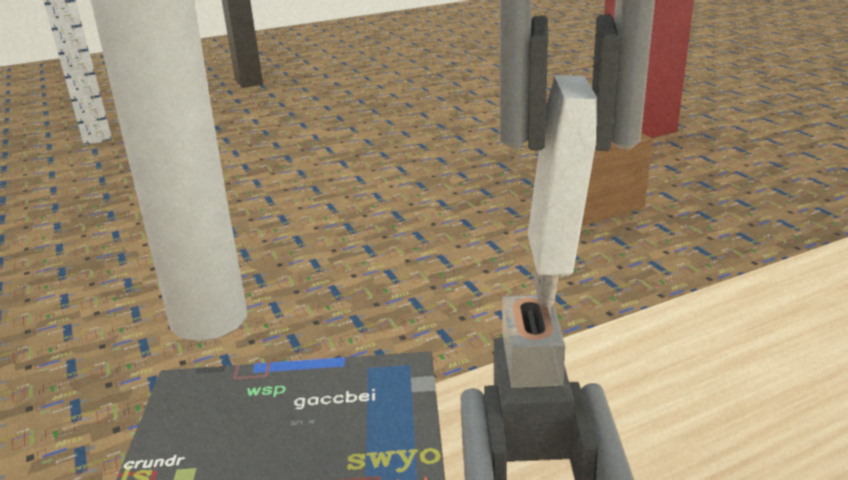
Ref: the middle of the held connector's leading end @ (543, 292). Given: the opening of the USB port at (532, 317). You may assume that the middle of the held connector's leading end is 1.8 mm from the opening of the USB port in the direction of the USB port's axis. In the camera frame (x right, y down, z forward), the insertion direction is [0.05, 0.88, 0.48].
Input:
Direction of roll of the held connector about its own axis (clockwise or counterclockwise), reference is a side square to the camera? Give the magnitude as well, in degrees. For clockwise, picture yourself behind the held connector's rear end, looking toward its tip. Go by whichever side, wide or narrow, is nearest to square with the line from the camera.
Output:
13° counterclockwise
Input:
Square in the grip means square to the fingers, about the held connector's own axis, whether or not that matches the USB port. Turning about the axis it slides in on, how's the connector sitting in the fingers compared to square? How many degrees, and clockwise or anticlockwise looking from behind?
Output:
8 degrees anticlockwise
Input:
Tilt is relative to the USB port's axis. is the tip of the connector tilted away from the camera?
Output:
yes
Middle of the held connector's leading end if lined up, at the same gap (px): (532, 308)
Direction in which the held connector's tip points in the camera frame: [-0.05, 0.86, 0.52]
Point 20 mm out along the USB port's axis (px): (535, 203)
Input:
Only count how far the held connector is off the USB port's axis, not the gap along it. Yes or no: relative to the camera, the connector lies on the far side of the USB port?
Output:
Yes
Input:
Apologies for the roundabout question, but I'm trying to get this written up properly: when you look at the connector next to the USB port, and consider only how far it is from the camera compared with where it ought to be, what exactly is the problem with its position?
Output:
It's too far from the camera
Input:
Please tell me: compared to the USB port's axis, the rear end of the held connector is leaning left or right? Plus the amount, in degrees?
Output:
6° right
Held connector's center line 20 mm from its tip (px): (560, 181)
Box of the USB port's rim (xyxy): [519, 302, 545, 335]
